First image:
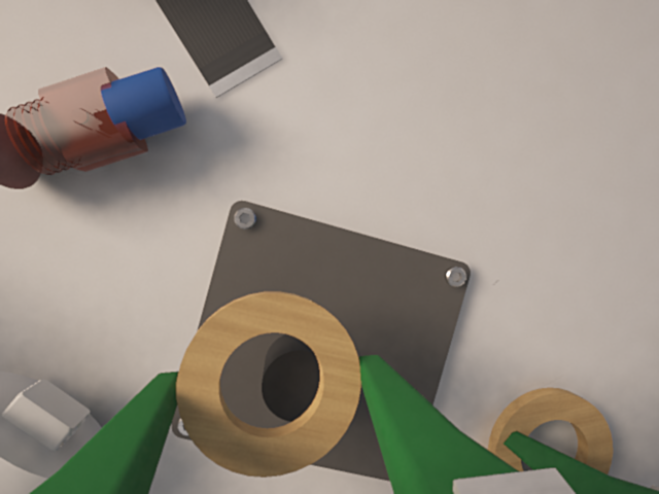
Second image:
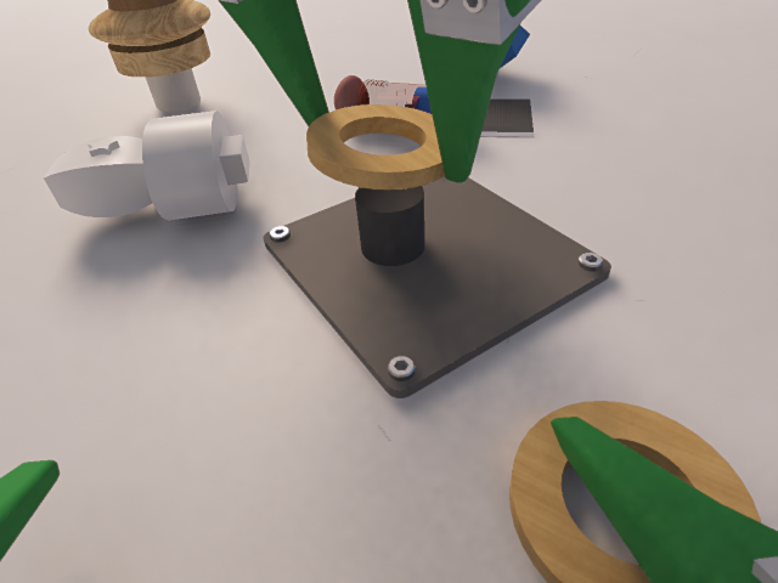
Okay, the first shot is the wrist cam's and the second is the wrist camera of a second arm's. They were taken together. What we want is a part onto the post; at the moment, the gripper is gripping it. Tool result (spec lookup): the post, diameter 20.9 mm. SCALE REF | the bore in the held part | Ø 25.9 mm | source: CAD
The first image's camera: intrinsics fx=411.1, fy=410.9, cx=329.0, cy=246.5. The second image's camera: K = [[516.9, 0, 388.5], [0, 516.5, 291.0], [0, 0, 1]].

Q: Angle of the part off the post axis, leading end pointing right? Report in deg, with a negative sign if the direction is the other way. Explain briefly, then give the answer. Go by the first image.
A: Leading end at x=271, y=378
10 mm back along its center line: x=273, y=390
If it were straight, that would be at x=270, y=394
The difference has a component of 3.3 px right
At about 4.28 px/mm, that's 3.3 / 4.28 = 0.8 mm
Its tail end leans asin(0.8 / 10) = 5° that way, so its leading end points left
Answer: -5
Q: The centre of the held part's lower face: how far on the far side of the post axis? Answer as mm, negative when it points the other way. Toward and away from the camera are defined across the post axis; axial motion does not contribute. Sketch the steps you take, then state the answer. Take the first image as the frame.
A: The first image: leading end at x=271, y=378, post at x=298, y=386
The second image: leading end at x=382, y=151, post at x=389, y=193
Let g be the gap along the axis, d the offset away from the first image's camera, and s the offset to the right in the first image
s ≈ -7.3 mm
In the first image it looks -2.9 mm out along the axis: 0.38 g + 0.92 d + 0.07 s = -2.9
In the second image it looks 12.5 mm out along the axis: 0.86 g - 0.38 d - 0.35 s = 12.5
Solving: g = 8.8 mm, d = -6.2 mm
Answer: -6.2
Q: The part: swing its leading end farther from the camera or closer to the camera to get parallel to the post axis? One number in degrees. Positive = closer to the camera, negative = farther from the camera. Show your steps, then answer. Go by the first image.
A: If it were straight, the part would be seen about 21° from end-on
It's seen about 17° from end-on
Its tail end leans 21 - 17 = 4° closer to the camera, so its leading end points farther from the camera
Answer: 4
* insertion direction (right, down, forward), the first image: [-0.11, -0.06, 0.99]
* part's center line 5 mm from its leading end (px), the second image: x=383, y=136
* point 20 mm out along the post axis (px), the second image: x=384, y=130
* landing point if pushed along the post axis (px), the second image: x=384, y=177
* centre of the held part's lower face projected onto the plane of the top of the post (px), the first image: x=272, y=366
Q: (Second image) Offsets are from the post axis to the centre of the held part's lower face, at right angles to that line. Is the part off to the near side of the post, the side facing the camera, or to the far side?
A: far
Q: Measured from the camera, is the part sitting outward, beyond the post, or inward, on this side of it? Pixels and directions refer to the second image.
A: Outward
